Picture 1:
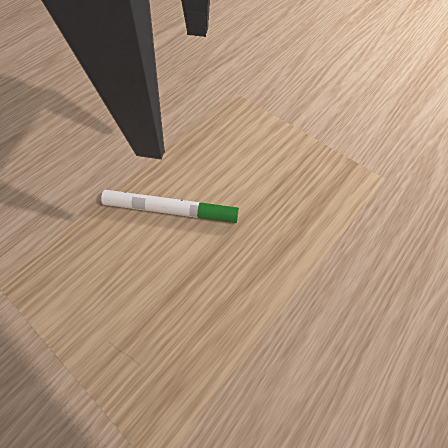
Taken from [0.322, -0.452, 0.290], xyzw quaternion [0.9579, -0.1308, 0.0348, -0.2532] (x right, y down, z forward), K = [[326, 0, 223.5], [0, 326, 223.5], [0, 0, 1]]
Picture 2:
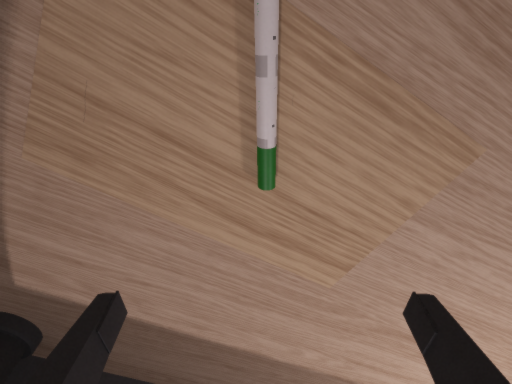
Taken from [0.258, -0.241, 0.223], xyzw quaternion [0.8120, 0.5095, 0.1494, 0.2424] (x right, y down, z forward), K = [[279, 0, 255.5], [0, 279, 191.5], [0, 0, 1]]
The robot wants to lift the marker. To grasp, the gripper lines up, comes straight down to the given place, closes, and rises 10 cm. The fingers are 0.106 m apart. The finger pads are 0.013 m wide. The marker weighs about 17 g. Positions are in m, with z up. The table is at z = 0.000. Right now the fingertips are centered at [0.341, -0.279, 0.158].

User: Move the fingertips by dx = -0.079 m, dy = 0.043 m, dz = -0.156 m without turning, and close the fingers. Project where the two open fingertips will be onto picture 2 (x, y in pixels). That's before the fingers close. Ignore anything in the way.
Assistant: [189, 14] and [348, 13]

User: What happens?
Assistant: It's held firmly, and lifts cleanly.

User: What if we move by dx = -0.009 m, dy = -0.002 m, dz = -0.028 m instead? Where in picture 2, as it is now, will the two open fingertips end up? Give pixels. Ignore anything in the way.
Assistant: [132, 235] and [370, 235]

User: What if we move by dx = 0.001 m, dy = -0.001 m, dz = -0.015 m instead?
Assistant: [136, 273] and [387, 273]

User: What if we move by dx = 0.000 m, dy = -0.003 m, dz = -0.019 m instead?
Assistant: [135, 265] and [379, 266]

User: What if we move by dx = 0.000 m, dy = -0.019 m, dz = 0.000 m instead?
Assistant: [85, 315] and [356, 316]
